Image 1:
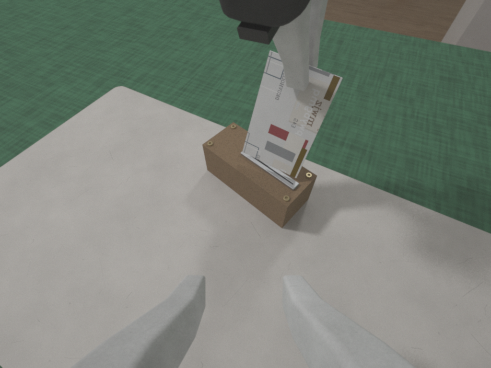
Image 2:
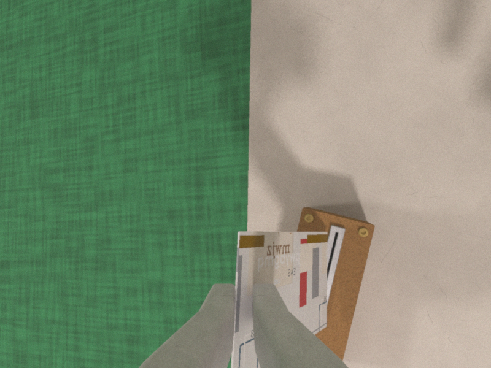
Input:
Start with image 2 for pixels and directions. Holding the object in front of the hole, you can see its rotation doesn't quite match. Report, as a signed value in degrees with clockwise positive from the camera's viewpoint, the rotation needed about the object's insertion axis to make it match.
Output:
+13 degrees
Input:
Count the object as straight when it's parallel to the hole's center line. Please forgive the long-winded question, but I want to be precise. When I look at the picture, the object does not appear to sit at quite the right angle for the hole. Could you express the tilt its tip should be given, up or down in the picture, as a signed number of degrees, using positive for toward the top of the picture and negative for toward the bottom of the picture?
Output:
+5°
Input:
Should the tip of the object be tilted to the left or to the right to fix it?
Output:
The tip should be tilted to the left.
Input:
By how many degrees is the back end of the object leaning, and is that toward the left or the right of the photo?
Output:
20°, toward the left.
